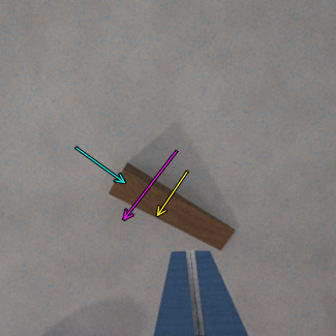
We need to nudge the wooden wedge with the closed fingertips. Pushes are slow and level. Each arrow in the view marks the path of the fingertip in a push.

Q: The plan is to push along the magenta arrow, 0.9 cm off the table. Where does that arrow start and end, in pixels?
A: From [176, 151] to [124, 218]

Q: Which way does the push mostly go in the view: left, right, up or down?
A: down

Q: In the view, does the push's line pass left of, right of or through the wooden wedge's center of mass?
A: Left of it

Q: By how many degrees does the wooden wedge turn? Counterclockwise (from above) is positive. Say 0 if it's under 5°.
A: 46
